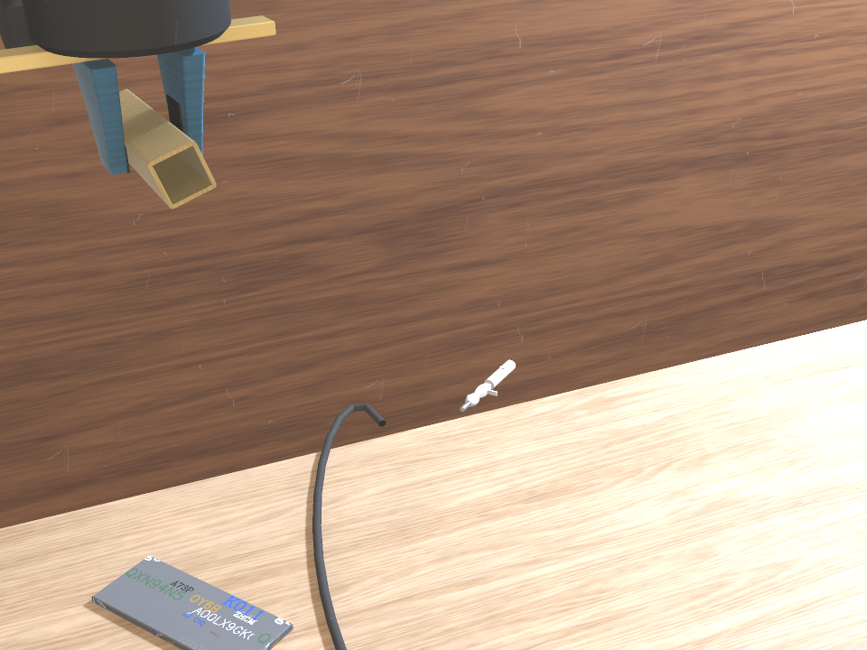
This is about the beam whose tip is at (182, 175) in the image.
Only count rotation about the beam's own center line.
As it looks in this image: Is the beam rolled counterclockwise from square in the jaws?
Yes
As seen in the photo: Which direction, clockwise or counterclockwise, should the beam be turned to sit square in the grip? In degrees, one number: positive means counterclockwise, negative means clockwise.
-17
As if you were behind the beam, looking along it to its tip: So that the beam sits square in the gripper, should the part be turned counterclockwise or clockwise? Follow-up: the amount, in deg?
Counterclockwise, 17°
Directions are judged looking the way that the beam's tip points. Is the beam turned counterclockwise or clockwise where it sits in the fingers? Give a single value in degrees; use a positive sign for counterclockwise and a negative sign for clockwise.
-17
